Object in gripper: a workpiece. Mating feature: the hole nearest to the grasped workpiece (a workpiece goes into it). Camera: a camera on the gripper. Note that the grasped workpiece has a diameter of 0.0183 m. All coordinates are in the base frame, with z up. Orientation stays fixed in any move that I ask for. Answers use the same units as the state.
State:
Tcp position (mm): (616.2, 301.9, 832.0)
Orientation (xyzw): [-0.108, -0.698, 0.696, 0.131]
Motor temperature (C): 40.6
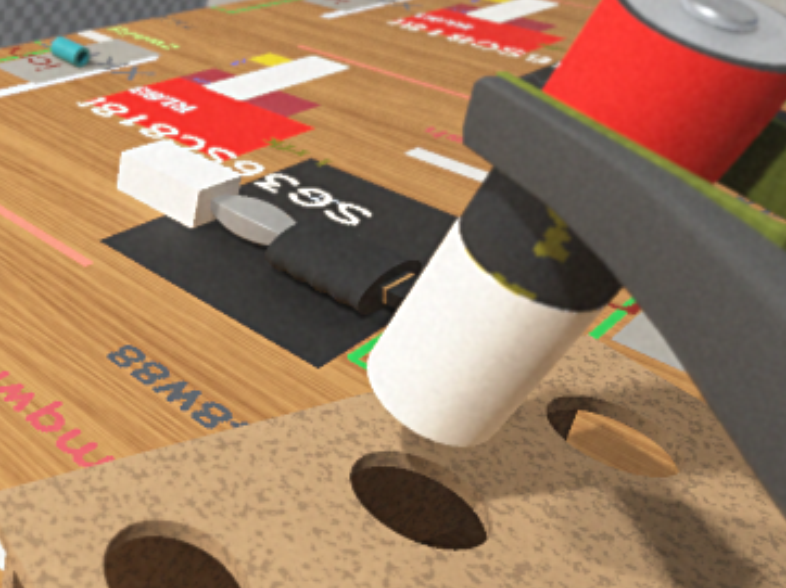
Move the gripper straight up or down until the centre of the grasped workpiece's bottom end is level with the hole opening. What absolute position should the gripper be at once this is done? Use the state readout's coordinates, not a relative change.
(616.2, 301.9, 813.1)
